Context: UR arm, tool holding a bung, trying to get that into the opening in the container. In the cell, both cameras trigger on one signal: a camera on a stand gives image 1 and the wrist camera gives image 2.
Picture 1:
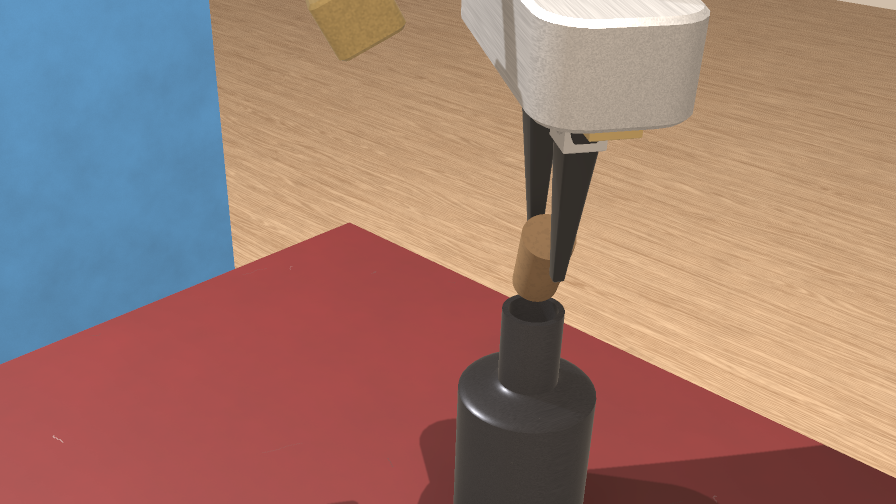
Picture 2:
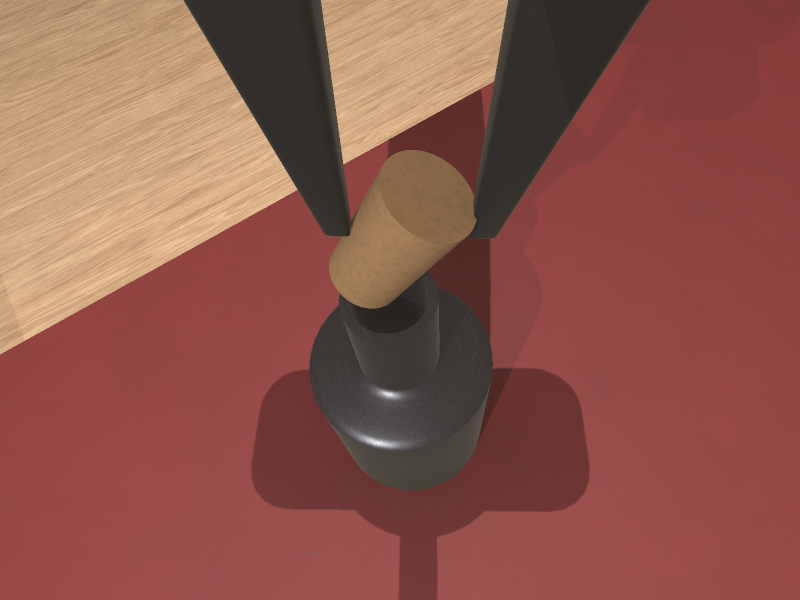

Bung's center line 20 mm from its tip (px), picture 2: [396, 235]
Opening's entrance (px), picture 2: [388, 297]

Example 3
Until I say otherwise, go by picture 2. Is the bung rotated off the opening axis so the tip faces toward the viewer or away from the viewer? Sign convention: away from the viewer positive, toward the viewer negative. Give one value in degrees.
10

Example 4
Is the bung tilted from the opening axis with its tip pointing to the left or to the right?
Left

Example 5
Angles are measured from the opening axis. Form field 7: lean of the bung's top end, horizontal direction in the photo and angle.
Right, 28°
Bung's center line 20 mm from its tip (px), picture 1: [542, 258]

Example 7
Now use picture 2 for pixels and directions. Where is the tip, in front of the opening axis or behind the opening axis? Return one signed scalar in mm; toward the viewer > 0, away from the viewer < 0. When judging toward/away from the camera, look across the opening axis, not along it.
-2

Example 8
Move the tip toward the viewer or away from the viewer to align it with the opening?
Toward
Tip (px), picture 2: [366, 272]
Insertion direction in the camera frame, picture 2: [0.07, 0.48, 0.87]
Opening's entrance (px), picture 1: [533, 309]
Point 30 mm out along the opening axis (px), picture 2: [376, 235]
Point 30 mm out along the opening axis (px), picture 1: [538, 251]
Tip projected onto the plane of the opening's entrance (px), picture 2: [371, 294]
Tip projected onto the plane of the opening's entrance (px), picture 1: [533, 303]
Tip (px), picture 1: [534, 281]

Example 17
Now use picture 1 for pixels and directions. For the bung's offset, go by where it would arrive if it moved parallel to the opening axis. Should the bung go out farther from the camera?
No
